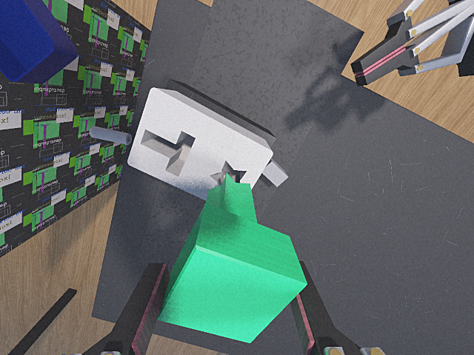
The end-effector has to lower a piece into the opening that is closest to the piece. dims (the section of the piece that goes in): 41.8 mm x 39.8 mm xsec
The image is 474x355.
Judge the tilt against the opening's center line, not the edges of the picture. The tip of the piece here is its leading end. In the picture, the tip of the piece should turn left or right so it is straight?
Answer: right
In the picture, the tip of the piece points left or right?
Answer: left
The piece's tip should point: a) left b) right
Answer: b
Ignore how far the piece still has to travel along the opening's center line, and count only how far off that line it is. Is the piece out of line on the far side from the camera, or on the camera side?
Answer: On the far side from the camera, 3.2 mm.
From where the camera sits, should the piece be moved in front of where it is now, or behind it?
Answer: in front
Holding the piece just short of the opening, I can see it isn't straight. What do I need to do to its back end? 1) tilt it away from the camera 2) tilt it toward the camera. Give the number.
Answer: 2
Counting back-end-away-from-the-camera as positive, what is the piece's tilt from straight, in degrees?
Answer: 3 degrees
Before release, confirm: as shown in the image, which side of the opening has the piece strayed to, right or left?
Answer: Right
